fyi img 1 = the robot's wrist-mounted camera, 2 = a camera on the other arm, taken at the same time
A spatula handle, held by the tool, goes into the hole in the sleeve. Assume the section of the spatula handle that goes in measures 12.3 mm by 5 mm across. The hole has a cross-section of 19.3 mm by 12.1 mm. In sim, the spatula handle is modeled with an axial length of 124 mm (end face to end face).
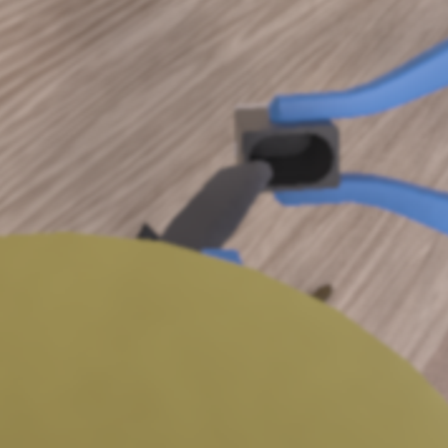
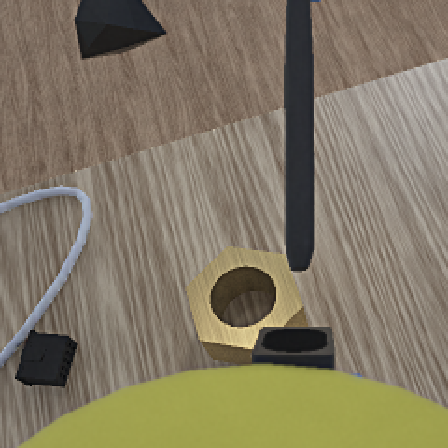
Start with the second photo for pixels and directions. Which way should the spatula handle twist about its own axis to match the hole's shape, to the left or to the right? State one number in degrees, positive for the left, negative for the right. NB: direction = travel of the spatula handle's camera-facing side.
9

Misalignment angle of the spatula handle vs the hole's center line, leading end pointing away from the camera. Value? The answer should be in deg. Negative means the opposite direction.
-14

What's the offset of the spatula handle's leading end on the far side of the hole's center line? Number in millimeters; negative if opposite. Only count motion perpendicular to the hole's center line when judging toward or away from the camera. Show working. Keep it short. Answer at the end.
The second photo: leading end at (299, 269), hole at (295, 339)
The first photo: leading end at (246, 171), hole at (291, 160)
Let g be the gap along the axis, d the offset away from the second photo's camera, and s the offset to the right in the second photo
s ≈ 1.0 mm
In the second photo it looks 14.2 mm out along the axis: 0.97 g + 0.24 d = 14.2
In the first photo it looks -9.4 mm across the axis (right is positive): -0.9 d + 0.44 s = -9.4
Solving: g = 11.9 mm, d = 10.9 mm
Final answer: 10.9

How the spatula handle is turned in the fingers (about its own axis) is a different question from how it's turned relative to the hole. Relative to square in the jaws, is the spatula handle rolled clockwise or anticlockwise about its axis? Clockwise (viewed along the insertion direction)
anticlockwise
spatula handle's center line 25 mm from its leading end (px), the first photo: (221, 202)
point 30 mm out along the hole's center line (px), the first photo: (309, 191)
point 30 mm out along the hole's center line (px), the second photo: (294, 176)
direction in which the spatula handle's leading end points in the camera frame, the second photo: [0.01, 1.00, -0.04]
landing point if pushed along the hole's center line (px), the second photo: (300, 326)
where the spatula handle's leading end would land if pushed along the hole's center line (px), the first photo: (242, 160)

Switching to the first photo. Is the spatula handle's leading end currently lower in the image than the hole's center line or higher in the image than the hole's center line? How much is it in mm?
0.2 mm lower
